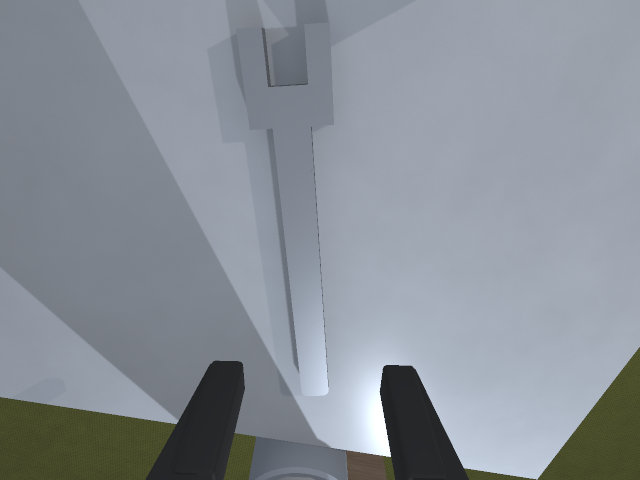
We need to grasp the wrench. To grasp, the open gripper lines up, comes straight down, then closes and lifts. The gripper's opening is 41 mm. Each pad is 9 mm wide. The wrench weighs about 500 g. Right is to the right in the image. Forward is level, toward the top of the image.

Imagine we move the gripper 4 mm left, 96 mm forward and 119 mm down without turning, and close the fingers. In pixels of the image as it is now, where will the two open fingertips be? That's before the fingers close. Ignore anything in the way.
(264, 36) and (349, 39)

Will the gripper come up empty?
Yes.

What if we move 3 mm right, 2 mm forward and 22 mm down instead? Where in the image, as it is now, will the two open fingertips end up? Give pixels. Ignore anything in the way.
(264, 323) and (380, 326)

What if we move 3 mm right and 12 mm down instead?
(259, 348) and (384, 351)
